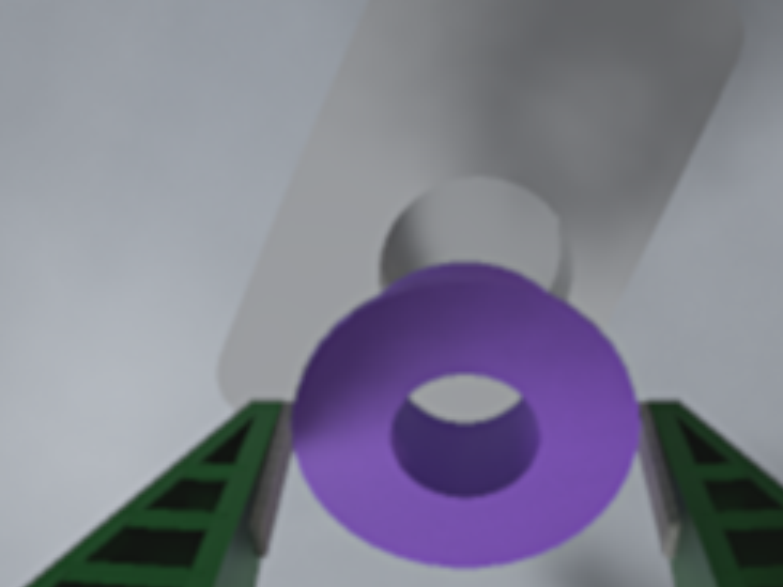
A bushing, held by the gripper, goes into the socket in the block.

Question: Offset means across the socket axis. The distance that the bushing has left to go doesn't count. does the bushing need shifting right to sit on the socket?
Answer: yes
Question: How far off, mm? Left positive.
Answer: 5 mm
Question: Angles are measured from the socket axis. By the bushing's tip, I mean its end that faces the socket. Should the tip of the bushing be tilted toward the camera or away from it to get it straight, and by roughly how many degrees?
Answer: Away from the camera, 8°
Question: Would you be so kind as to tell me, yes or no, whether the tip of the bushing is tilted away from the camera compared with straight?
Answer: No
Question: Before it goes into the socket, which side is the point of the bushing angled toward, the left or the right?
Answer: It's angled toward the right.
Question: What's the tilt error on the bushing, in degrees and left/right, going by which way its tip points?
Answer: 6° right
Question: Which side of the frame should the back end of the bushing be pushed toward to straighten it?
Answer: Right
